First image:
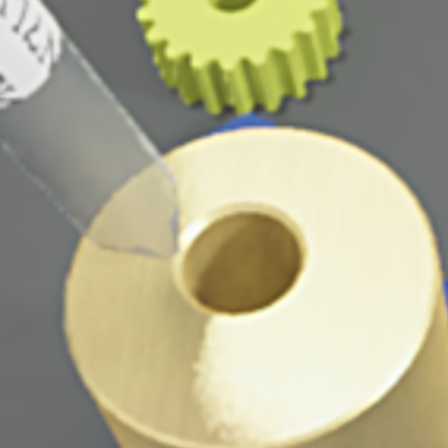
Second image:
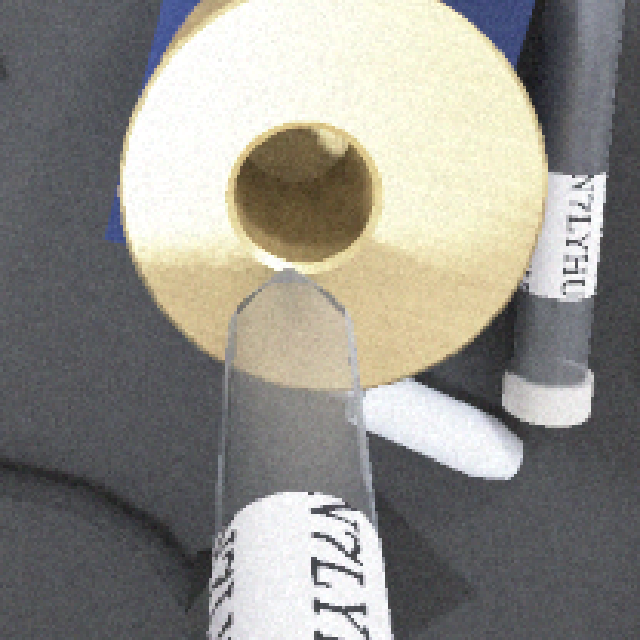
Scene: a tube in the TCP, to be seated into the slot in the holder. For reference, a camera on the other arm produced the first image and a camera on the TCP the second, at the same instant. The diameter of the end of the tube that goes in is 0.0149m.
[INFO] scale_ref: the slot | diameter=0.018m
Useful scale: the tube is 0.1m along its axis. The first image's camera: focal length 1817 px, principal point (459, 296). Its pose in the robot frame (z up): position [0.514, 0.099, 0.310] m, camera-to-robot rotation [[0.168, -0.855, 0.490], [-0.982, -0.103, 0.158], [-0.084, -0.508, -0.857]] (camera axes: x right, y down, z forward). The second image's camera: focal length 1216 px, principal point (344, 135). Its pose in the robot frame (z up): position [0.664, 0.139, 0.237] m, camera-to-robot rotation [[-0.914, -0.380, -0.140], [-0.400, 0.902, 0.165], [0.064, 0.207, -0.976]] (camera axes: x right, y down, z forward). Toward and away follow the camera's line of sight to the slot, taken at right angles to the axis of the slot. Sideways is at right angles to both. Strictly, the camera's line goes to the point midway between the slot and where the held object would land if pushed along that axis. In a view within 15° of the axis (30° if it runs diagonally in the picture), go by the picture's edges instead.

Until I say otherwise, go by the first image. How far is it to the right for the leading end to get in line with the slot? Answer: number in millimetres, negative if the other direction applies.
9.3

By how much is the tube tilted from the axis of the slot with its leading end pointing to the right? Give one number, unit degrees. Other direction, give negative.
11

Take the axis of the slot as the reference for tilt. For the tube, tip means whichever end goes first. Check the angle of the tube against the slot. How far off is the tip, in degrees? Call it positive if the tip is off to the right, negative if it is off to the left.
+11°

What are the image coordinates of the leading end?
(168, 249)

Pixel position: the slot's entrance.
(240, 258)

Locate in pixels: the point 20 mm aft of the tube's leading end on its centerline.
(108, 179)

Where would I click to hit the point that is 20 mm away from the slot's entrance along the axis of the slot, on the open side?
(213, 181)

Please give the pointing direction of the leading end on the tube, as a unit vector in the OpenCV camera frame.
[0.27, 0.45, 0.85]

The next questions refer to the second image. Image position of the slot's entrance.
(304, 198)

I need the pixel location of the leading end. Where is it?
(288, 280)

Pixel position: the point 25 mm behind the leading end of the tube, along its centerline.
(292, 397)

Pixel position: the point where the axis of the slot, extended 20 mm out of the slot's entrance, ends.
(310, 244)

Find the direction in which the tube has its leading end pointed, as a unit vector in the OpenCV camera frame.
[-0.06, -0.39, 0.92]

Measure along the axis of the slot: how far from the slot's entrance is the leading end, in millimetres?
3.6 mm

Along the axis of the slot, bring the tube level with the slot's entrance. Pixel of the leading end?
(288, 271)

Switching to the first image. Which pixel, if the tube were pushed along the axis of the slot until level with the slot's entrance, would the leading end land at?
(173, 262)
